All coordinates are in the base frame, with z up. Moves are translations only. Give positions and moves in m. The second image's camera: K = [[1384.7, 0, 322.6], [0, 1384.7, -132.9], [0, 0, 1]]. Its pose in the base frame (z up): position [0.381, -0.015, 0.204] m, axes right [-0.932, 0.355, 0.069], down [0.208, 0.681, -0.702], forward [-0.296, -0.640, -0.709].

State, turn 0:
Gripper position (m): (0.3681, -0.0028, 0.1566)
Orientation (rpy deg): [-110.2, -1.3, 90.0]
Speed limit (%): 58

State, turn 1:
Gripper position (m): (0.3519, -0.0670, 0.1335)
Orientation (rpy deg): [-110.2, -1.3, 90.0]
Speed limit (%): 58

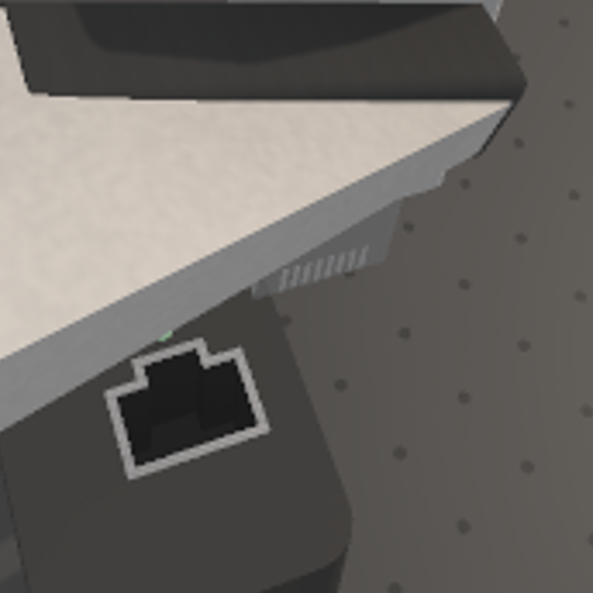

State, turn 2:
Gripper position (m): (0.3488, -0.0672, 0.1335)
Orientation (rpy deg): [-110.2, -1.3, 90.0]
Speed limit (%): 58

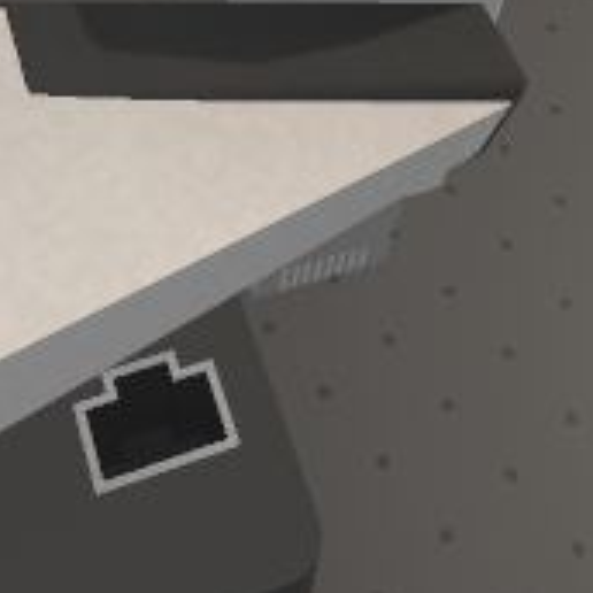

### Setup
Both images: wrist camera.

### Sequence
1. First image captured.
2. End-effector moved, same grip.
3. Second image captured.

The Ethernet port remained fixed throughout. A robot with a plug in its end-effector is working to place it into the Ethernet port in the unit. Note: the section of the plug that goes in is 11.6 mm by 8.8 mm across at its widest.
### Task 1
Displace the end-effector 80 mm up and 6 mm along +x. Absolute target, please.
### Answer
(0.3548, -0.0672, 0.2135)

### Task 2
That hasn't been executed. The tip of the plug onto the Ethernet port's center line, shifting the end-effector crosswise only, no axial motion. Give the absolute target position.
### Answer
(0.3623, -0.0675, 0.1335)

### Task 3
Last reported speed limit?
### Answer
58%
